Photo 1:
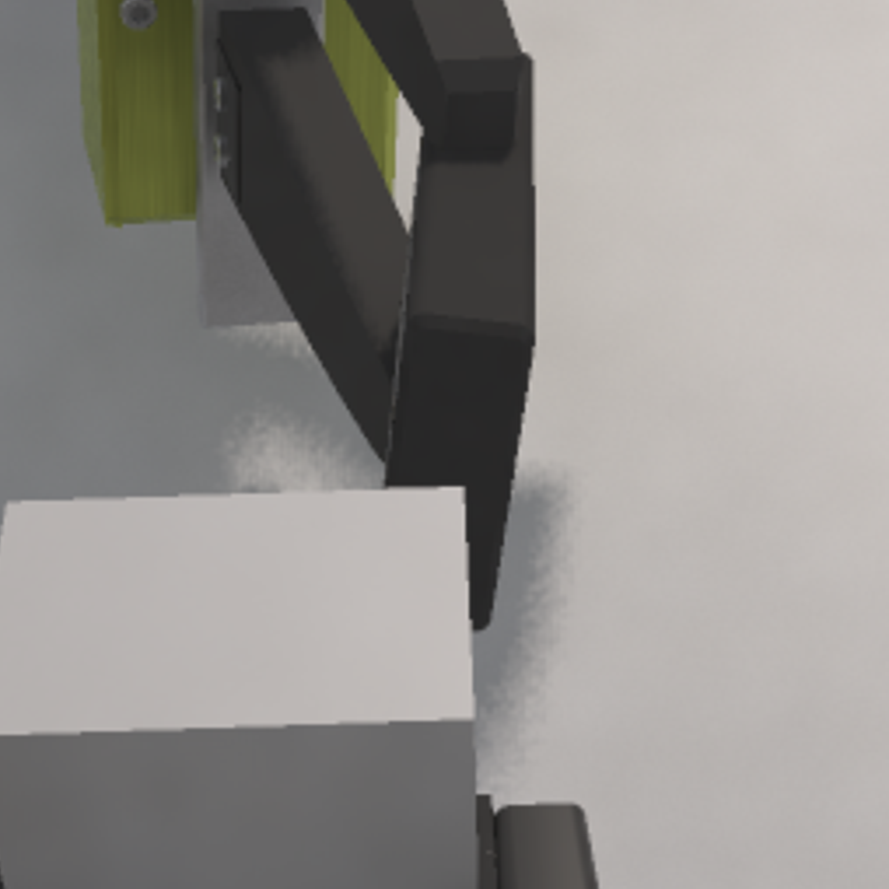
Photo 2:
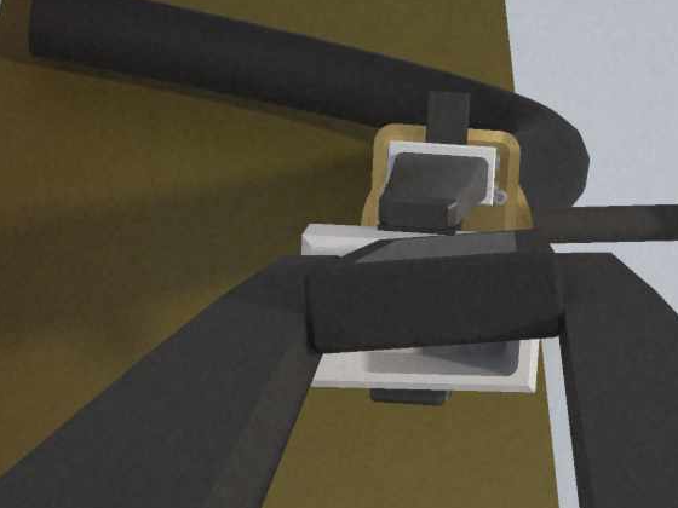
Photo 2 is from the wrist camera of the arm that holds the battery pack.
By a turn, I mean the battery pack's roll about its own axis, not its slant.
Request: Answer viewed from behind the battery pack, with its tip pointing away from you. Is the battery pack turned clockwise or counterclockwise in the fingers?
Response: Counterclockwise
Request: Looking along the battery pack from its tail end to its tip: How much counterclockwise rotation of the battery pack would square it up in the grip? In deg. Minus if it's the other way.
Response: -3
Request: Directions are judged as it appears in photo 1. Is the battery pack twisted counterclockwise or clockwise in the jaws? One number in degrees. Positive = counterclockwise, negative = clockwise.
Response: -3
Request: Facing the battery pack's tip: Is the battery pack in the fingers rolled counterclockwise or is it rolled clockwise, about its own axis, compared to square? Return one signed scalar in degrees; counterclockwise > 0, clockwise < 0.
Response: -3
